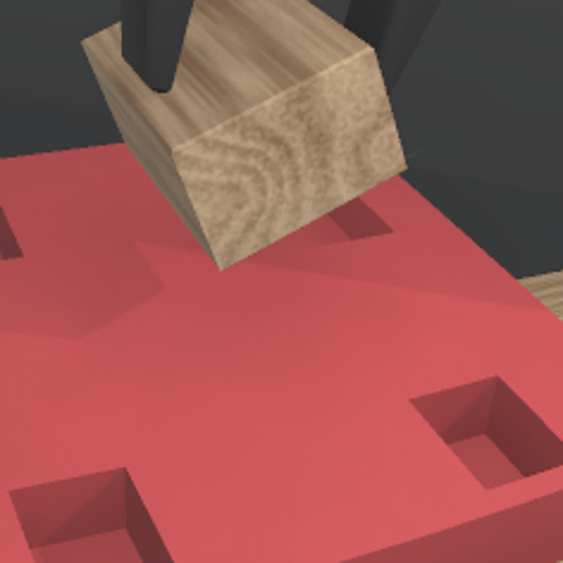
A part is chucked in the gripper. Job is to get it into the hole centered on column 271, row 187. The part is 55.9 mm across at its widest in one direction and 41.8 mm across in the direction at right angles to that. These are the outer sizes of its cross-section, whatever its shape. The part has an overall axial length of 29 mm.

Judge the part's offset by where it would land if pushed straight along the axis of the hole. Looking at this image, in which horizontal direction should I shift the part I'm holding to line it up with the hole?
To the right.
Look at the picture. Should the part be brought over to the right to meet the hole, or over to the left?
right
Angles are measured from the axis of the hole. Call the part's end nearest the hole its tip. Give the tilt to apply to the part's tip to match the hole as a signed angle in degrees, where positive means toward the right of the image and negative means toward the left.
-19°
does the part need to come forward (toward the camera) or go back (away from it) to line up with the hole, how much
back, 42.3 mm
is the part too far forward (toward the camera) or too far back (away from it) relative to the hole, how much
too far forward, 42.3 mm
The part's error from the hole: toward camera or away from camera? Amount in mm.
Toward camera, 42.3 mm.
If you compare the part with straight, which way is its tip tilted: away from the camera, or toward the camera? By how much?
Away from the camera, 10 degrees
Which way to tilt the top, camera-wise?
Away from the camera.
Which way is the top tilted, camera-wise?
Toward the camera.
